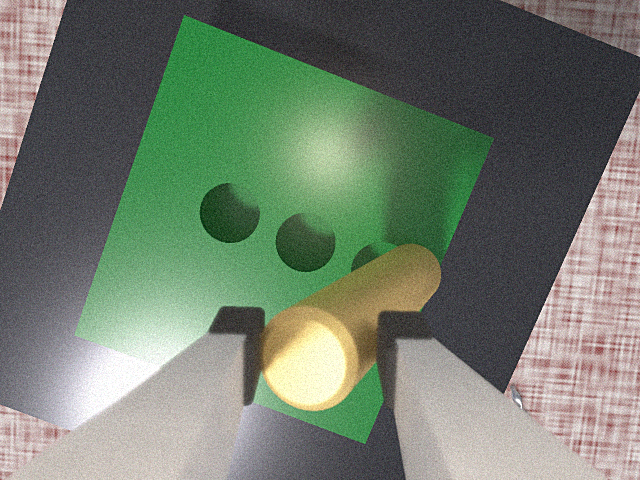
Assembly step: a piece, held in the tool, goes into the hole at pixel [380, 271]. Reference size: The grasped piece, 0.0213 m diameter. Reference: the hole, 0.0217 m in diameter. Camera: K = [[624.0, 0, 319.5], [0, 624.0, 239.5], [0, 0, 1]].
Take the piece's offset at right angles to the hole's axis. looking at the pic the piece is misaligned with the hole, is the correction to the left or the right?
to the left
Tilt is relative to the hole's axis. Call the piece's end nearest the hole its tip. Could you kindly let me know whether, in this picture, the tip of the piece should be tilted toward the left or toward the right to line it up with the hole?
The tip should be tilted toward the left.
